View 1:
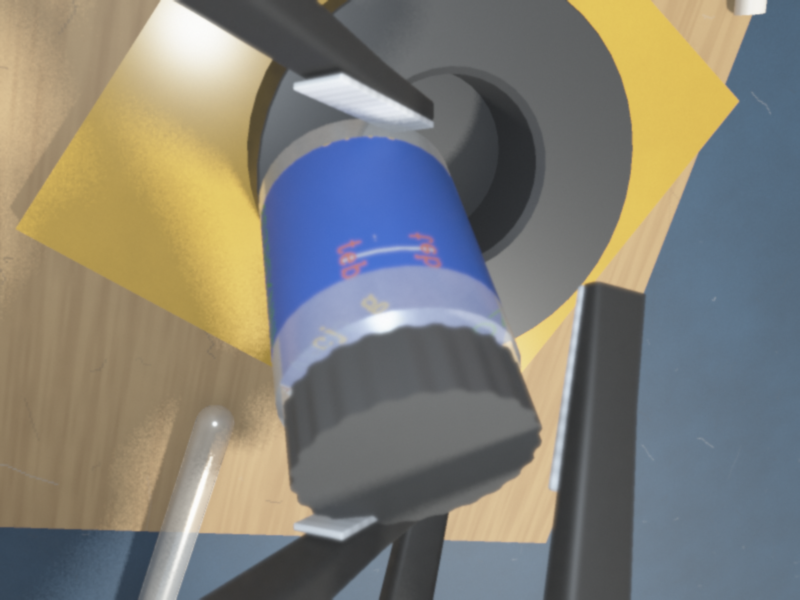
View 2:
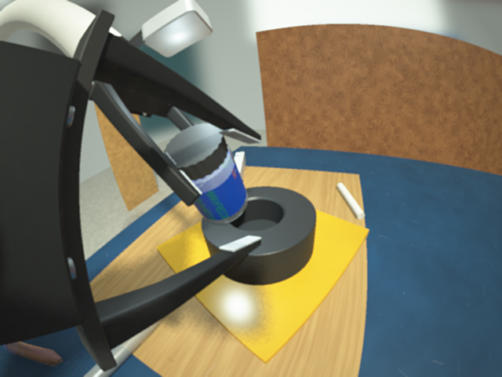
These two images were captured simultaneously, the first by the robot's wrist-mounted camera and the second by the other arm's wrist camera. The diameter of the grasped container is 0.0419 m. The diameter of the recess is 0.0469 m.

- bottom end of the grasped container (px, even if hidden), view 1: (355, 196)
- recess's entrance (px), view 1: (450, 176)
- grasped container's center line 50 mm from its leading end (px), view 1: (398, 380)
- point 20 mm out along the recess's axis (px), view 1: (481, 194)
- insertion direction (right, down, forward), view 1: [-0.27, -0.36, 0.89]
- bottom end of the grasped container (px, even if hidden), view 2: (224, 202)
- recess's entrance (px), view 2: (255, 211)
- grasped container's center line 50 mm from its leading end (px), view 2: (201, 161)
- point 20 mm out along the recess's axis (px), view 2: (253, 190)
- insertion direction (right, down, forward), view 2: [0.11, 0.88, 0.46]
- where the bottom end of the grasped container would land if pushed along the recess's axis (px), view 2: (226, 212)
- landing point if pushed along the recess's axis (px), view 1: (346, 186)
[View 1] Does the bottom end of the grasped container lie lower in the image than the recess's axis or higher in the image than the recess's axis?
lower
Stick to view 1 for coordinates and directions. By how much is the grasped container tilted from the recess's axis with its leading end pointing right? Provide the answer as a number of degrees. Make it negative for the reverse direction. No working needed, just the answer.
3
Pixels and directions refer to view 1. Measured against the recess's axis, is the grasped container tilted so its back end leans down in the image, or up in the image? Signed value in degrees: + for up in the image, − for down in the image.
-25
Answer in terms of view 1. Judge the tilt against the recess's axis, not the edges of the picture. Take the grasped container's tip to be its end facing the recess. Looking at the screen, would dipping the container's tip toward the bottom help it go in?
Yes
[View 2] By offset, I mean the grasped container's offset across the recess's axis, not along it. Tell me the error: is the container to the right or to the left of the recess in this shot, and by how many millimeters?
To the left, 25 millimeters
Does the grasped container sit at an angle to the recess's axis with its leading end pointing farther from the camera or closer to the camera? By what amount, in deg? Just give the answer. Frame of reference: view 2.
farther, 24°
